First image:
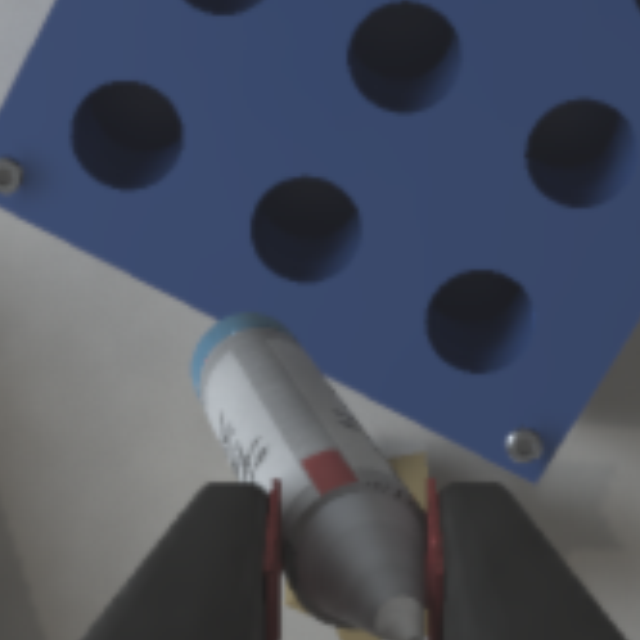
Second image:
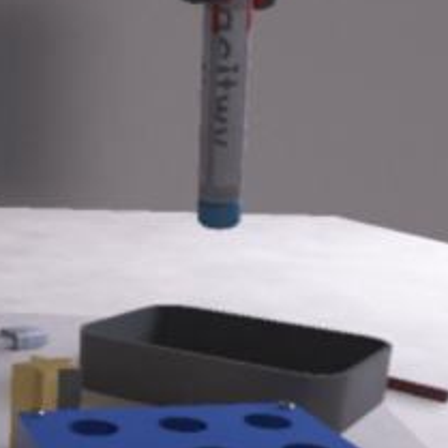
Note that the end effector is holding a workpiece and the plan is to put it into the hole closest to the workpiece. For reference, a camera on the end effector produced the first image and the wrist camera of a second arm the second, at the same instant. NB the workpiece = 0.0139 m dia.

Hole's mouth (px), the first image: [306, 230]
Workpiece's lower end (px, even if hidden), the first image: [246, 365]
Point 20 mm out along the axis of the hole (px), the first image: [302, 269]
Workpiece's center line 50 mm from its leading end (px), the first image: [323, 494]
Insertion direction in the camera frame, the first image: [0.00, -0.27, 0.96]
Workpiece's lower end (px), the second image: [218, 223]
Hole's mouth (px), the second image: [182, 424]
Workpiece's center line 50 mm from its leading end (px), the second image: [225, 57]
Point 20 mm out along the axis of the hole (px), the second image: [187, 368]
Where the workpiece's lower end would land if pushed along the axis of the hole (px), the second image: [200, 423]
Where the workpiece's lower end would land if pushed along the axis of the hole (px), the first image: [269, 211]

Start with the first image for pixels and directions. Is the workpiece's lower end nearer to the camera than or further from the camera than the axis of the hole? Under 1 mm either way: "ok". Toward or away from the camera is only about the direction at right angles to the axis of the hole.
Nearer

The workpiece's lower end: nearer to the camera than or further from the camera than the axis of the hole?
Nearer

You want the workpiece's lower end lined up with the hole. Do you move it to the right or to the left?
Right

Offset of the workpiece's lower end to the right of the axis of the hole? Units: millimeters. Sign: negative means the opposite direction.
-6

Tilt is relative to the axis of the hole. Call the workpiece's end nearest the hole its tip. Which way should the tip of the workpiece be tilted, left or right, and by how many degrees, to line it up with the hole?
Right, 11 degrees

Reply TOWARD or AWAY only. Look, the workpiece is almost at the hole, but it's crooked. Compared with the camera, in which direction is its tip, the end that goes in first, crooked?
AWAY

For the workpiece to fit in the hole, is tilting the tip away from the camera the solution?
No

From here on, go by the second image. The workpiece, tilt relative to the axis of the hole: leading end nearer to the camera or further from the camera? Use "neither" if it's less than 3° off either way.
Further

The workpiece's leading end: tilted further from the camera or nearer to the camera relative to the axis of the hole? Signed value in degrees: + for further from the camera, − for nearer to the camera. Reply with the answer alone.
13
